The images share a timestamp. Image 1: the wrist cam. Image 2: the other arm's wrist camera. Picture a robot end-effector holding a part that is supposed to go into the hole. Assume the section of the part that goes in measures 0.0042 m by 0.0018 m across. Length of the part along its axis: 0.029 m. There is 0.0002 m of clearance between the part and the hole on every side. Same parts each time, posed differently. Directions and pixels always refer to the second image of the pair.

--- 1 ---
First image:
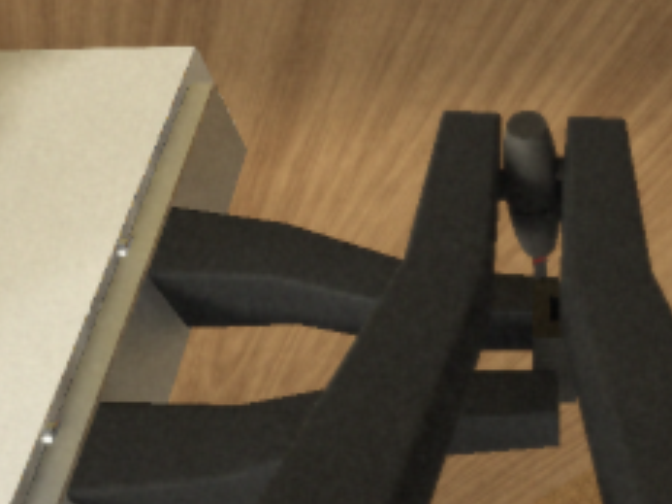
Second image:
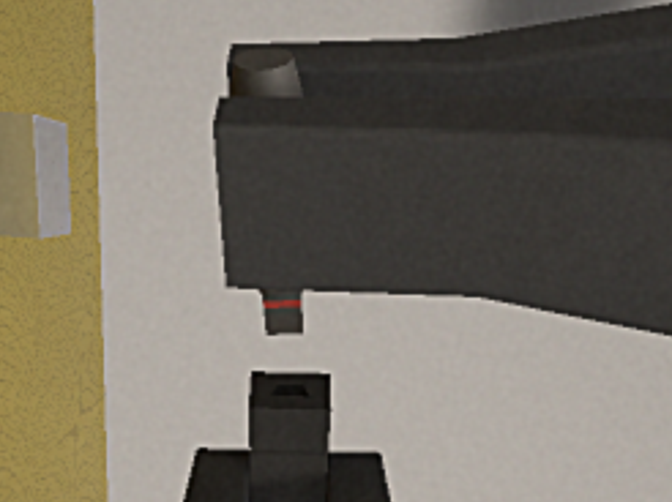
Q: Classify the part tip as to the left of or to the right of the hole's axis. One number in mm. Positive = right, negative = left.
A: -1
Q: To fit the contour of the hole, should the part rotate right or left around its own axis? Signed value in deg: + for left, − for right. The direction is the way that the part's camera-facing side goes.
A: 0
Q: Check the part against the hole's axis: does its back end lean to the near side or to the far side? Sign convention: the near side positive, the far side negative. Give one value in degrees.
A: 4
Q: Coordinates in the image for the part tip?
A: [285, 329]

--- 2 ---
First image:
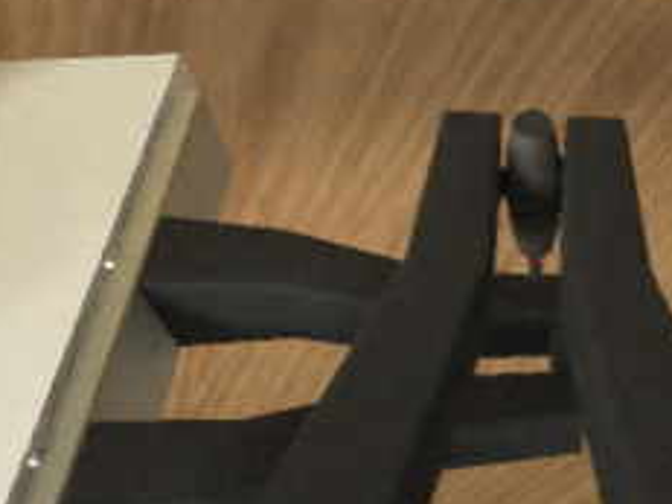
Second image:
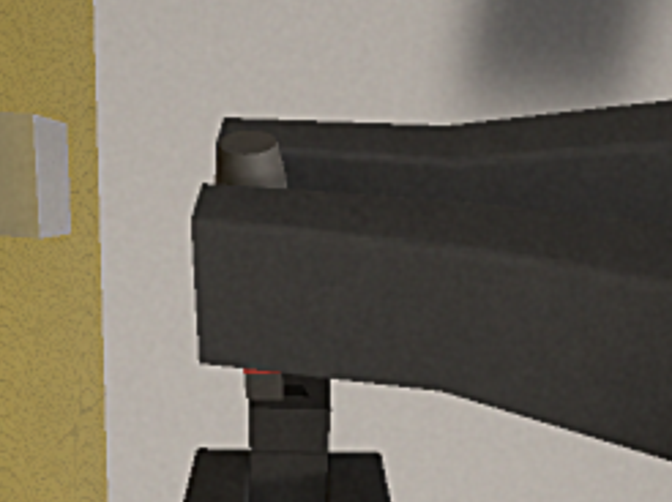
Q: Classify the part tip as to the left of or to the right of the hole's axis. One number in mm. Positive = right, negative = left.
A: -3
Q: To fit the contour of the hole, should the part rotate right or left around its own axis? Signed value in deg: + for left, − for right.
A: -3
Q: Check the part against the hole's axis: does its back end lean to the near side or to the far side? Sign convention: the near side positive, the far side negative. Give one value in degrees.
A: 2
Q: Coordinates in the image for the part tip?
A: [265, 394]
